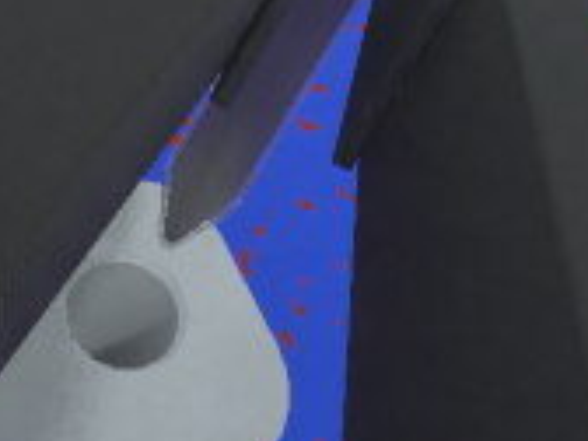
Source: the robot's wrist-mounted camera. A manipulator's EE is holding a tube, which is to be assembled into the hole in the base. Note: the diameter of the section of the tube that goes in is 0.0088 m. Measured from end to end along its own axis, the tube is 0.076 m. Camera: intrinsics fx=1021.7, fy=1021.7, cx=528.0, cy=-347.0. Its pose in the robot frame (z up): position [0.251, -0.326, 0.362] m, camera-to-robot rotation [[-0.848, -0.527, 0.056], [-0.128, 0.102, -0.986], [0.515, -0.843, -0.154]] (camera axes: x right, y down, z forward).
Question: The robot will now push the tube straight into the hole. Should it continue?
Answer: Yes. It's lined up and straight, so slide it straight in.

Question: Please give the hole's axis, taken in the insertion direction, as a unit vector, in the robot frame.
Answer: [0.00, 0.00, -1.00]

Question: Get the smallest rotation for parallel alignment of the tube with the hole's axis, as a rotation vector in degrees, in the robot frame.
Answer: [0, 0, 0]
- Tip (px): [168, 240]
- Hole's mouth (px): [126, 307]
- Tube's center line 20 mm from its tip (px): [256, 94]
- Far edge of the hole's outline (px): [152, 265]
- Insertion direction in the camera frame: [-0.51, 0.84, 0.15]
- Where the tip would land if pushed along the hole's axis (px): [125, 311]
